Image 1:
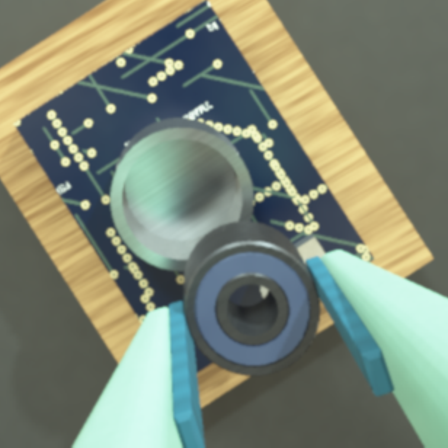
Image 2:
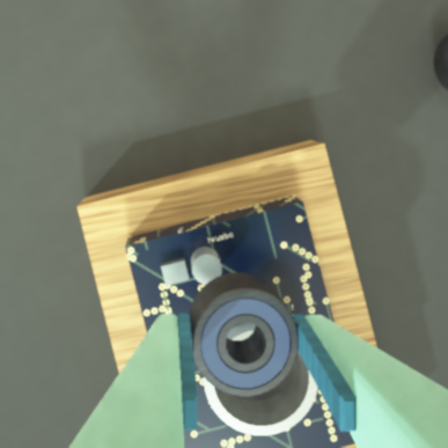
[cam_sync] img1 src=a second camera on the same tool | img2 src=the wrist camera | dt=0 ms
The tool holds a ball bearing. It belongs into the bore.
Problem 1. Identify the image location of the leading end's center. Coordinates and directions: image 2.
(237, 321)

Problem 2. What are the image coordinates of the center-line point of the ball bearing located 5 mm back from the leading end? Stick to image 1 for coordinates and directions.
(250, 302)

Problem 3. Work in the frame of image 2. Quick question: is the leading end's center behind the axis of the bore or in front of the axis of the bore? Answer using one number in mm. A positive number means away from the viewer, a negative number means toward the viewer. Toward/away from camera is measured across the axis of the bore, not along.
-13.2

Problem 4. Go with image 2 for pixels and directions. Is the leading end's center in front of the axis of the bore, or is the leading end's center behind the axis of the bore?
in front

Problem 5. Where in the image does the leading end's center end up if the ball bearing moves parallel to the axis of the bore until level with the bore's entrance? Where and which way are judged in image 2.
(233, 310)

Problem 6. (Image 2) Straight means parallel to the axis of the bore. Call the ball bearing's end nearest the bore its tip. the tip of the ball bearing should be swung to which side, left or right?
right

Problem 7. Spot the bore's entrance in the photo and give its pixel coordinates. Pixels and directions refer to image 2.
(261, 378)

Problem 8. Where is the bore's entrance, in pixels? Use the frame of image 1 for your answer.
(182, 199)

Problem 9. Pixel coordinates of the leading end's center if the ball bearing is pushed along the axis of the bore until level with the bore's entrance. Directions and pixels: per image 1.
(241, 268)

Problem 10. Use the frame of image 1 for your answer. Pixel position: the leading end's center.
(245, 282)

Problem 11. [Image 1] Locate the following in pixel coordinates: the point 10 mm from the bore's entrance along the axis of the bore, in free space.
(185, 225)

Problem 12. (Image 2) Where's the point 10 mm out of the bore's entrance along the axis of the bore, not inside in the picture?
(274, 417)

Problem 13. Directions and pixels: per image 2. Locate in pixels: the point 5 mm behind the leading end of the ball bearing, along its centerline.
(243, 337)

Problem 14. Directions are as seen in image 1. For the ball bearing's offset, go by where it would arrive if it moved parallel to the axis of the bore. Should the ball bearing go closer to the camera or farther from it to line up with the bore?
Closer

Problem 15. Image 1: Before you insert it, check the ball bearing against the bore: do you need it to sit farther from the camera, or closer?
Closer
